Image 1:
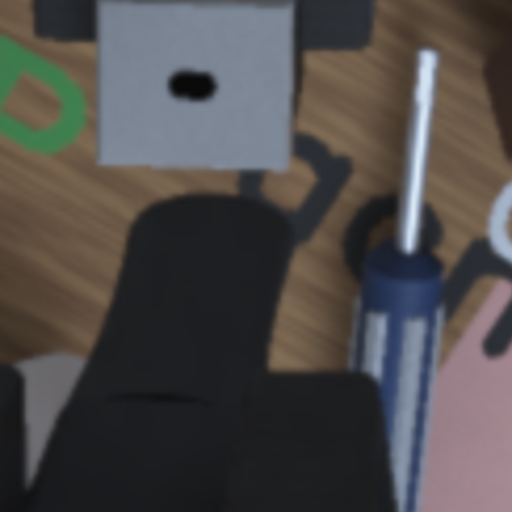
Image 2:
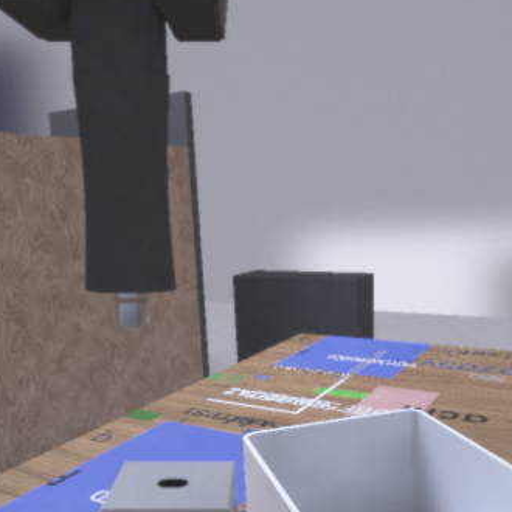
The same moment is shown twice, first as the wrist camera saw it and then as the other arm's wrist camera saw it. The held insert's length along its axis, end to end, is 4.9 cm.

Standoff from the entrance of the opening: 23 mm
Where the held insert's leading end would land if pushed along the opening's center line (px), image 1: [248, 103]
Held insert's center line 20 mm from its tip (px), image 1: [184, 343]
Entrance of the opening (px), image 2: [172, 483]
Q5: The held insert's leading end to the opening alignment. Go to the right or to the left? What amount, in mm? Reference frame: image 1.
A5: Left, 5 mm
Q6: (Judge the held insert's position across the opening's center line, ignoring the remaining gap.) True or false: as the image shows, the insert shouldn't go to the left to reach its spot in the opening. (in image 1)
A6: False
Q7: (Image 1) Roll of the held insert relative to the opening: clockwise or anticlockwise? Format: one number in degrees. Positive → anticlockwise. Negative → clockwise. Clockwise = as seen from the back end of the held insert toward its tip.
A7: -0.5
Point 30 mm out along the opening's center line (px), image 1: [137, 232]
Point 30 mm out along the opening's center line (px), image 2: [165, 272]
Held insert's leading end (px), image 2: [132, 324]
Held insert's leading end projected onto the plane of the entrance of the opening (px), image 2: [139, 478]
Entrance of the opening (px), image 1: [192, 85]
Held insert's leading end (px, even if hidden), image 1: [219, 210]
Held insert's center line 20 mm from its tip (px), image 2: [125, 174]
